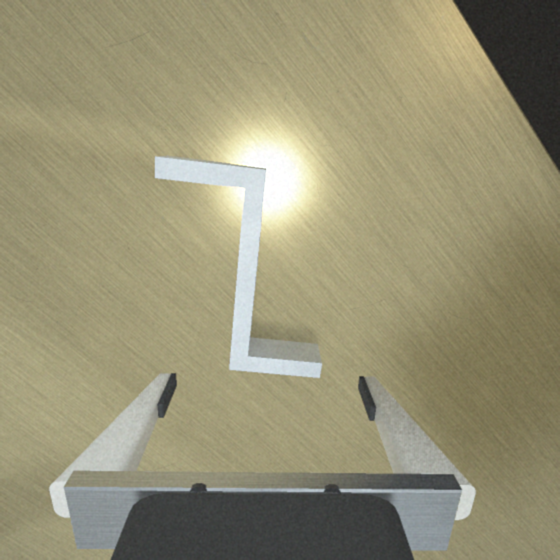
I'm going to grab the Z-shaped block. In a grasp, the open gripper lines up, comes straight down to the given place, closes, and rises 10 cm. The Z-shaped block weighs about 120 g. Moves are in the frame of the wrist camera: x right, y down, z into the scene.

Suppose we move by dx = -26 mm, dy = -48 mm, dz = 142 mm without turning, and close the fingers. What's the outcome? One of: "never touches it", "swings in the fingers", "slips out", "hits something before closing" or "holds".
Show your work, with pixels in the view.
Open fingertips: (193, 272) and (289, 274)
Their height above the table: 21 mm
Way in: clear.
The fingers overlap it by 13 mm from their tips.
Width at the pads: 14 mm
Once gripped, the pads press on it about 5° from head-on.
Weight: about 120 g
Center of mass: (247, 272), 0 mm horizontally from the middle of where it's gripped
The pads can hold that.
Answer: holds

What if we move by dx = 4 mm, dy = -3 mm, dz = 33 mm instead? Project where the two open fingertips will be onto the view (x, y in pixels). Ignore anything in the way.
(202, 355) and (352, 358)

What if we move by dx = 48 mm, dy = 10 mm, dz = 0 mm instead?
(291, 402) and (470, 405)

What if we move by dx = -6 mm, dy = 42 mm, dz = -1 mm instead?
(162, 479) and (345, 481)

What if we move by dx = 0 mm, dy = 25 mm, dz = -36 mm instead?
(146, 483) and (380, 485)

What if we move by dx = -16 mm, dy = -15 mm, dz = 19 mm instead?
(154, 336) and (316, 339)

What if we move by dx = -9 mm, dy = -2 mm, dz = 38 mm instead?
(180, 356) and (326, 358)

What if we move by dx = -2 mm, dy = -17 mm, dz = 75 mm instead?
(207, 319) and (330, 322)

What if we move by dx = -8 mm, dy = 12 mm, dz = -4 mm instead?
(154, 410) and (340, 413)
